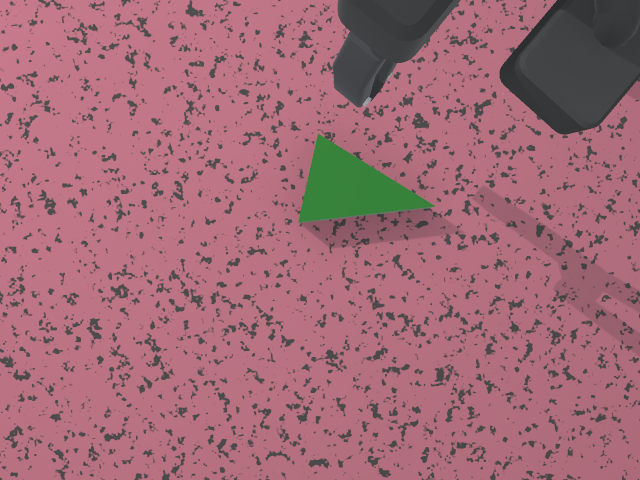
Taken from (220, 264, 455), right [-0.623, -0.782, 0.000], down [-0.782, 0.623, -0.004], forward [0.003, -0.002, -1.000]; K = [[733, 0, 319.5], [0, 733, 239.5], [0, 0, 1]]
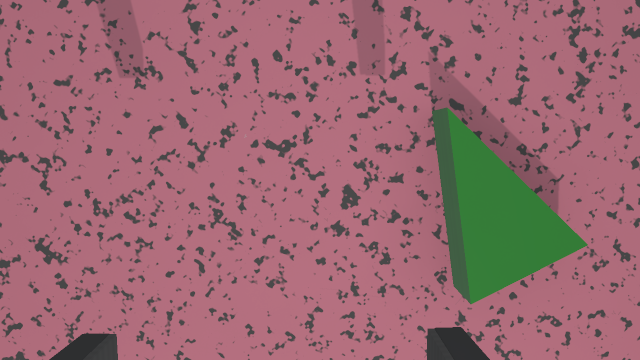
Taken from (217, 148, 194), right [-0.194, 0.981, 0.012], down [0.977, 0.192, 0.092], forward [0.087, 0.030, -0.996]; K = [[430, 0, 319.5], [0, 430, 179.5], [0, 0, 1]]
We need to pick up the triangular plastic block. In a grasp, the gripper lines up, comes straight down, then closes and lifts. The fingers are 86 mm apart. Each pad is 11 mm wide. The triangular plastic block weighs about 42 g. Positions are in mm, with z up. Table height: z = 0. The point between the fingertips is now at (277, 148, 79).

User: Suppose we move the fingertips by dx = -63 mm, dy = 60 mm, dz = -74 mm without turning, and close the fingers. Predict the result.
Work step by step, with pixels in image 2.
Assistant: Open fingertips: (352, 160) and (547, 157)
Their height above the table: 5 mm
Way in: clear.
The fingers overlap it by 17 mm from their tips.
Width at the pads: 23 mm
Once gripped, the pads press on it about 20° from head-on.
Weight: about 42 g
Center of mass: (491, 215), 26 mm horizontally from the middle of where it's gripped
The pads can hold that.
Answer: It's held firmly, and lifts cleanly.

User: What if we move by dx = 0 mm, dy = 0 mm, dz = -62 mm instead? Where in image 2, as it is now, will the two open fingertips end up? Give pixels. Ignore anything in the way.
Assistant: (185, 280) and (388, 277)
